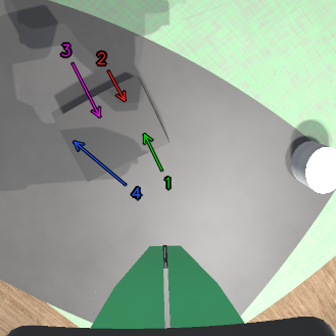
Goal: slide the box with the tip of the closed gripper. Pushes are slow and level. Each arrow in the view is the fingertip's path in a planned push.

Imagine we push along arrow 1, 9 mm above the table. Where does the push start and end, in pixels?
From (161, 170) to (144, 134)

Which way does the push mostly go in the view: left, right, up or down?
up

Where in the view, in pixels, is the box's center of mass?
(113, 128)

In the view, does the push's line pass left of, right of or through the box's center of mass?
Right of it

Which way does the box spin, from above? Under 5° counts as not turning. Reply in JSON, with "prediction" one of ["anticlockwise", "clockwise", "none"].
{"prediction": "anticlockwise"}
